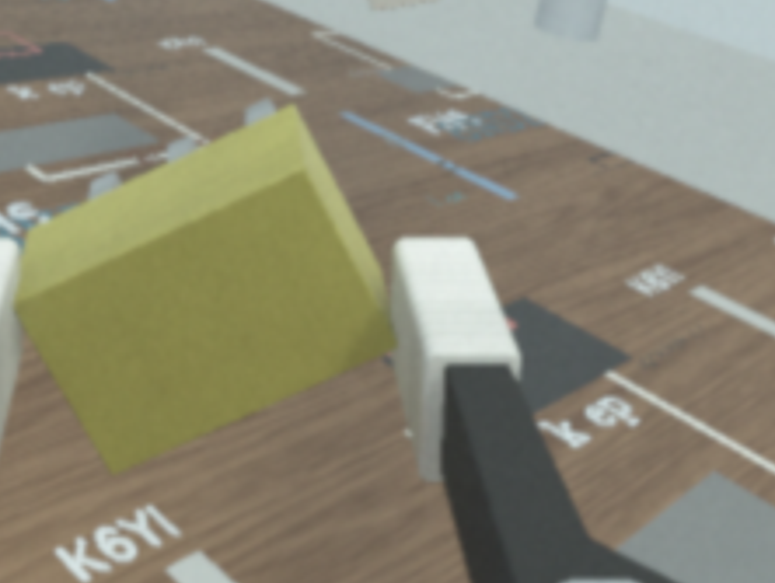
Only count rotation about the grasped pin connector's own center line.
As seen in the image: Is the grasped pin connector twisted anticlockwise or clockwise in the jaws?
anticlockwise
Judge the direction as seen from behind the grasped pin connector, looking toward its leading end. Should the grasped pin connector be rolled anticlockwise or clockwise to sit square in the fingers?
clockwise
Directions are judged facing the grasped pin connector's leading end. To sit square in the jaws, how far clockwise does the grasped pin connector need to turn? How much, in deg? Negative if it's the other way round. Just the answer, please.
-27
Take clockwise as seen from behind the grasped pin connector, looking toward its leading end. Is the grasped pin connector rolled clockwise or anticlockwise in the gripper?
anticlockwise
